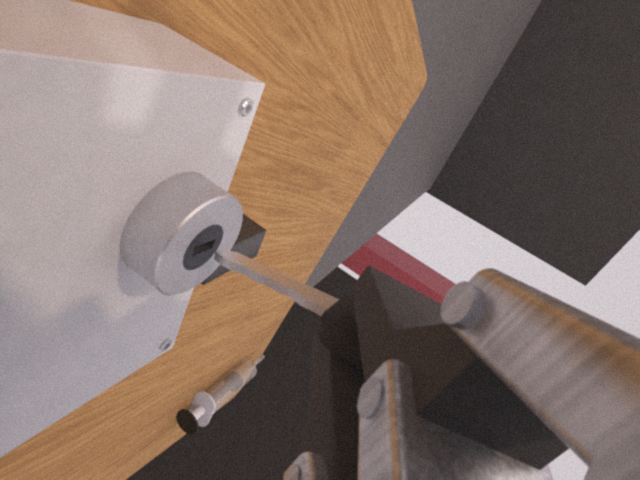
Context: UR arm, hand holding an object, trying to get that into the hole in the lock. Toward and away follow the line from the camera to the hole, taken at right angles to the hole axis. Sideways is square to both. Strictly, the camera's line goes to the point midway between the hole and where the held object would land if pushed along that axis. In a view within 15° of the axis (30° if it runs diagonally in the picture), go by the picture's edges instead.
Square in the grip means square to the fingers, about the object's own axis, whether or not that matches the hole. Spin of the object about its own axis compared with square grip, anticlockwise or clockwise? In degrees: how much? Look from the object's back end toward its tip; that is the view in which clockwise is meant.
Anticlockwise, 2°
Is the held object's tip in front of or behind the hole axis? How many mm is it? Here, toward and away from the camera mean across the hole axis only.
Behind, 1.7 mm
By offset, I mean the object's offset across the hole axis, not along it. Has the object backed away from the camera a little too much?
Yes
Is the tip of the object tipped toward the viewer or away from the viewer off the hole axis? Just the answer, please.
Away
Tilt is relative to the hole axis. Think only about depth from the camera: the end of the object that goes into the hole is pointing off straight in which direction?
Away from the camera
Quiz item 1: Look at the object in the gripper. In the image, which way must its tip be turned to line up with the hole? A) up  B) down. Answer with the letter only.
A
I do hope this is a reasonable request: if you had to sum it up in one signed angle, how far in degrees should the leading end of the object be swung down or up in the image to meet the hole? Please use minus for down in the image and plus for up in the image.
+9°
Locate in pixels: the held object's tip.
(217, 254)
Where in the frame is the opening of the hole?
(203, 247)
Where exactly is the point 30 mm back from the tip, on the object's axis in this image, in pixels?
(334, 310)
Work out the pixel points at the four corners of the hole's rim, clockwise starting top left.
(194, 246), (215, 238), (212, 248), (191, 256)
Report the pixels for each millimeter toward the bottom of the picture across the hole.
4.6
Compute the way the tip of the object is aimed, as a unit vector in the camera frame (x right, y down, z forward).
[-0.86, -0.35, 0.37]
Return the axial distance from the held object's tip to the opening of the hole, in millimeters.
2.8 mm
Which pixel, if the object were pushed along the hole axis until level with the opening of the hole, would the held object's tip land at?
(208, 247)
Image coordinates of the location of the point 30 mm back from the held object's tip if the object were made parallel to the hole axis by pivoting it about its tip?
(325, 334)
